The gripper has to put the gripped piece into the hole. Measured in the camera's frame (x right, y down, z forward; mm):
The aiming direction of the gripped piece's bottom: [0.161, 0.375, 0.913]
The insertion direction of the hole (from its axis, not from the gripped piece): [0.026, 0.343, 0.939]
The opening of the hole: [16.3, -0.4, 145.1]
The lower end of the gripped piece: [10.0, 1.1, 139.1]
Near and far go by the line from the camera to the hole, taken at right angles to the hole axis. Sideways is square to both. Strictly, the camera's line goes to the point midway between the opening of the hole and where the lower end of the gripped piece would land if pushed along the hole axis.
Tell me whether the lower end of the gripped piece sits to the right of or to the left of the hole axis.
left
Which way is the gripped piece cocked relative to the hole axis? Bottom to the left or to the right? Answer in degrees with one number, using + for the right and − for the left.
8
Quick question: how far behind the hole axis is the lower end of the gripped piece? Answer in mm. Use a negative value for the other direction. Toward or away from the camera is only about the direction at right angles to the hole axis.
-4.7
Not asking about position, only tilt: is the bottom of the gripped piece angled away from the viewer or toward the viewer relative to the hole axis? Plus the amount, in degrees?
toward, 1°
